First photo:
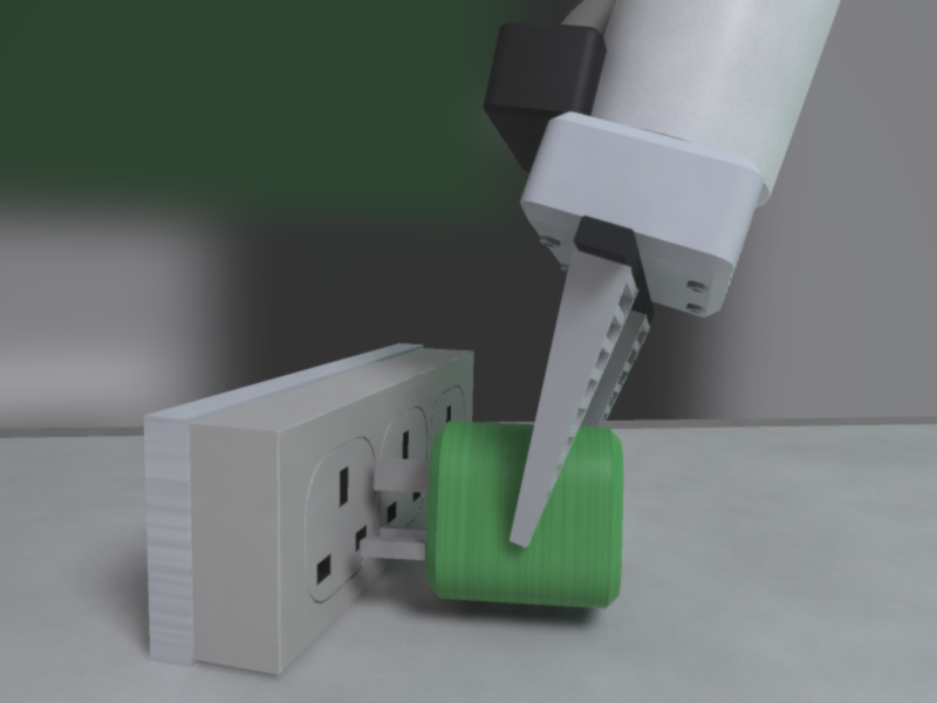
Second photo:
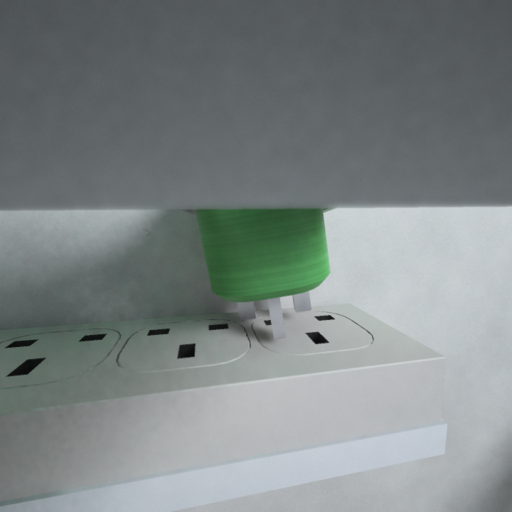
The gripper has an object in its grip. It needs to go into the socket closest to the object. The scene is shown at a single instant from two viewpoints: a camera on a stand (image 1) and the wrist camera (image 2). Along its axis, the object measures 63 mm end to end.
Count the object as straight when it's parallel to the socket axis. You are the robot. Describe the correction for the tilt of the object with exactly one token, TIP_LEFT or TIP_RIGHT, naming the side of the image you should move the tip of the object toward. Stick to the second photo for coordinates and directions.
TIP_LEFT
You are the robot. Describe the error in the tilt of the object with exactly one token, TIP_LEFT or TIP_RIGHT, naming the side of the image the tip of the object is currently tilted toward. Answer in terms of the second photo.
TIP_RIGHT
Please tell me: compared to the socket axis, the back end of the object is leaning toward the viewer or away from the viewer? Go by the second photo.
Toward
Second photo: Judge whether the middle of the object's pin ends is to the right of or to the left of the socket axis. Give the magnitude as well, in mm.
11 mm left
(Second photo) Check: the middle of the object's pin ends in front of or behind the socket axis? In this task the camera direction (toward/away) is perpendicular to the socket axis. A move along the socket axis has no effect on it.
In front
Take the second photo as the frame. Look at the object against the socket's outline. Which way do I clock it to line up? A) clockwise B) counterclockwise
B
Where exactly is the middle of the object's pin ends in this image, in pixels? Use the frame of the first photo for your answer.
(373, 502)
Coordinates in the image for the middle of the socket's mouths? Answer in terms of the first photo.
(343, 515)
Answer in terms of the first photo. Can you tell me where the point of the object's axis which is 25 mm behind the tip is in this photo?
(468, 507)
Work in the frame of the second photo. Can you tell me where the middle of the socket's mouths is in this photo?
(308, 329)
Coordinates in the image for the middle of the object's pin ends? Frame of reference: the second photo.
(277, 324)
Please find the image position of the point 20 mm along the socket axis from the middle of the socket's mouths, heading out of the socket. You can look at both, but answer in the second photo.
(309, 277)
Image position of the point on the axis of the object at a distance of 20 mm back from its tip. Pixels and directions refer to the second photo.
(268, 271)
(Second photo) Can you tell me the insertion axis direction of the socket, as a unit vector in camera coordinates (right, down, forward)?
[0.01, 0.99, 0.13]
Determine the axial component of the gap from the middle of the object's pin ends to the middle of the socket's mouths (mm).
3
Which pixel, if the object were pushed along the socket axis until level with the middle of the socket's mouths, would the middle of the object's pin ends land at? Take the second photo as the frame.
(277, 332)
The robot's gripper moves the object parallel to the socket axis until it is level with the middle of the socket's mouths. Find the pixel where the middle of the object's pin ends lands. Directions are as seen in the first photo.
(363, 501)
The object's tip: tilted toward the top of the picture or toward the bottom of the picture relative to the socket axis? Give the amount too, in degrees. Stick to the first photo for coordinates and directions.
3.5° down
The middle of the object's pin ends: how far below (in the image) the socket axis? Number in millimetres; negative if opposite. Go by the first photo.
-4
